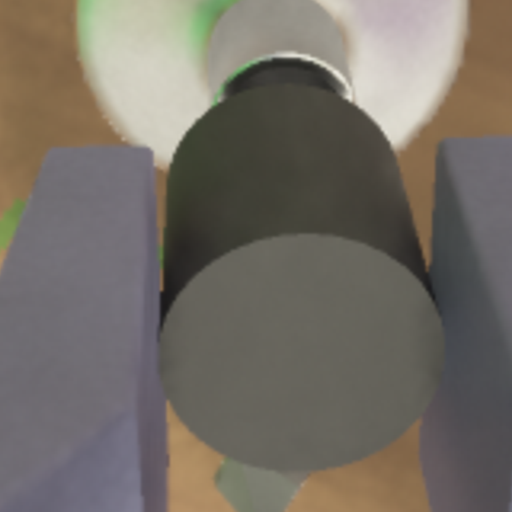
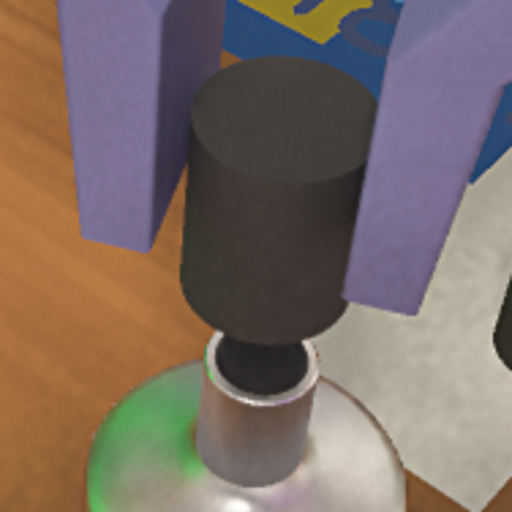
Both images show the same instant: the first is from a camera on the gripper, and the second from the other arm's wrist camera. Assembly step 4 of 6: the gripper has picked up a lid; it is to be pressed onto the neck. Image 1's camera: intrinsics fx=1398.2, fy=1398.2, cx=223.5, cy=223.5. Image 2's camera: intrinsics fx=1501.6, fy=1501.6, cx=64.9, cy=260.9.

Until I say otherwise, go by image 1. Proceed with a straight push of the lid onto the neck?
Yes. It's lined up and straight, so push it straight on.
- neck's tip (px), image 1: (284, 124)
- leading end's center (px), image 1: (283, 190)
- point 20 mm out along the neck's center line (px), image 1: (300, 256)
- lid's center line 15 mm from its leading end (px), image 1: (295, 305)
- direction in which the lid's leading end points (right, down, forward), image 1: [-0.01, -0.48, 0.88]
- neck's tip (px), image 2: (261, 358)
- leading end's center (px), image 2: (265, 281)
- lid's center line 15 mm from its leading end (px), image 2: (280, 165)
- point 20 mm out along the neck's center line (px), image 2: (281, 217)
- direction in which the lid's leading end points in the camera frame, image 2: [0.01, 0.68, 0.73]
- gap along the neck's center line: 11 mm
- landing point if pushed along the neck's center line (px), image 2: (255, 355)
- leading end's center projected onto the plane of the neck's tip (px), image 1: (275, 123)

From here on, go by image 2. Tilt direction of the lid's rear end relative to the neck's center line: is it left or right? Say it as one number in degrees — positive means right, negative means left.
0
